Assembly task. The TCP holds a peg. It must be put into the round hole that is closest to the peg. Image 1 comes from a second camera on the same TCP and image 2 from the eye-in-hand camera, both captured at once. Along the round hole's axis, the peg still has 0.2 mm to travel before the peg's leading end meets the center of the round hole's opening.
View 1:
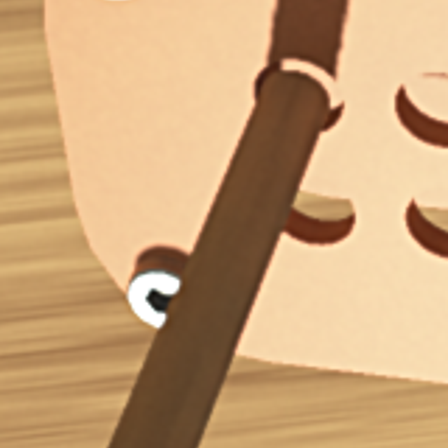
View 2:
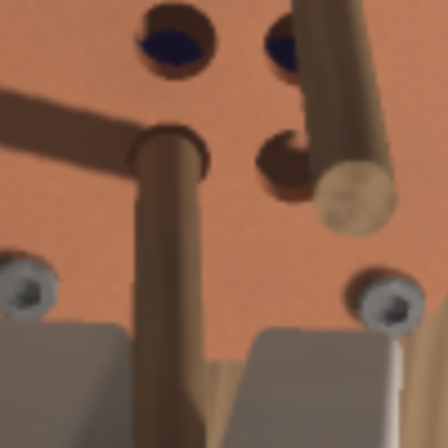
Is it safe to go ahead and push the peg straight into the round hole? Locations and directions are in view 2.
Yes. It's lined up and straight, so push it straight in.
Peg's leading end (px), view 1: (295, 98)
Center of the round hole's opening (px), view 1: (298, 97)
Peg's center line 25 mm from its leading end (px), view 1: (176, 390)
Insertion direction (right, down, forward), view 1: [0.31, -0.53, 0.79]
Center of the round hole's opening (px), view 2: (169, 160)
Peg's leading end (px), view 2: (168, 162)
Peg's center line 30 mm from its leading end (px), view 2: (167, 385)
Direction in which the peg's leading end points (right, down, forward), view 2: [-0.09, -0.53, 0.84]
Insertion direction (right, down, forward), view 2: [-0.09, -0.53, 0.84]
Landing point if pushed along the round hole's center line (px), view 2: (168, 161)
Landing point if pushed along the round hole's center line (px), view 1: (296, 96)
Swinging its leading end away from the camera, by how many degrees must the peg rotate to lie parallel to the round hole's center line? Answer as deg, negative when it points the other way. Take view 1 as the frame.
0
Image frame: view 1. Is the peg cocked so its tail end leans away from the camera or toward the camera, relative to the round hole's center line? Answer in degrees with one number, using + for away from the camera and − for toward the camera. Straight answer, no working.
0
